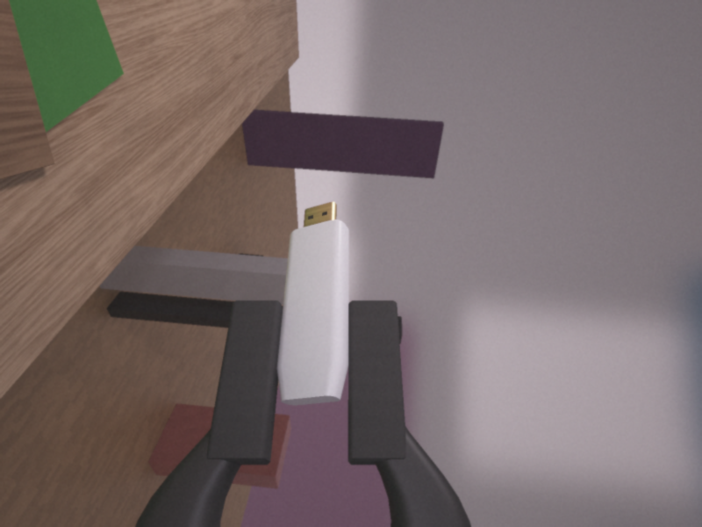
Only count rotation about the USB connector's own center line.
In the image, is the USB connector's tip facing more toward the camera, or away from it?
away

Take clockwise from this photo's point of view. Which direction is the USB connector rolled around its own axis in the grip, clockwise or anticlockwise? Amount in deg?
22 deg anticlockwise

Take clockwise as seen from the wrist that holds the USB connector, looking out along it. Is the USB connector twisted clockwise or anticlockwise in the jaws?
anticlockwise

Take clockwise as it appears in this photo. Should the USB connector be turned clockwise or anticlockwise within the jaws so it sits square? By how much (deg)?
22 deg clockwise

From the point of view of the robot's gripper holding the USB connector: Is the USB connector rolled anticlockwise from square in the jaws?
yes
